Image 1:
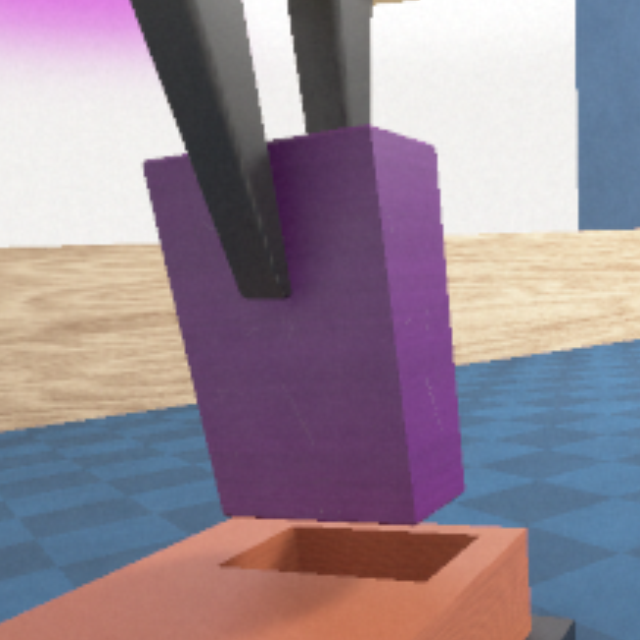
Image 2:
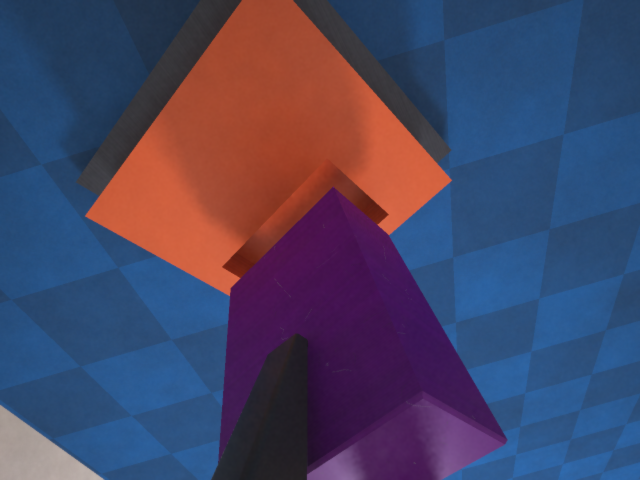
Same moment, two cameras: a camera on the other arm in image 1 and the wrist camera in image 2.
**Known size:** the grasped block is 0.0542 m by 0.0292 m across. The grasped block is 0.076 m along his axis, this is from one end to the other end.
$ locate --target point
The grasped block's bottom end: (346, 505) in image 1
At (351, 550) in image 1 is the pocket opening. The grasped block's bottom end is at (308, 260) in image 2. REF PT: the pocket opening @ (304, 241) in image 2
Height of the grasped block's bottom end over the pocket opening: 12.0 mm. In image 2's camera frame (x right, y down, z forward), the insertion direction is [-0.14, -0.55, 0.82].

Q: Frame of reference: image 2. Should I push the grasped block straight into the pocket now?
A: Yes. It's lined up and straight, so push it straight in.
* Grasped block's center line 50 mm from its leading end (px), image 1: (312, 289)
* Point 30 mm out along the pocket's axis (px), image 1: (332, 433)
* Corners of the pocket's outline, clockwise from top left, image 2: (327, 158), (389, 214), (287, 305), (221, 267)
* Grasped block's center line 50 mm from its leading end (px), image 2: (333, 376)
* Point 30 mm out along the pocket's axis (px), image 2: (315, 291)
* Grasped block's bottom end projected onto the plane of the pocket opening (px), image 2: (304, 242)
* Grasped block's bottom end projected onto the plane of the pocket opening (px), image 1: (353, 550)
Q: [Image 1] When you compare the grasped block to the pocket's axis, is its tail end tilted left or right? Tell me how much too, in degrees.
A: 0 degrees
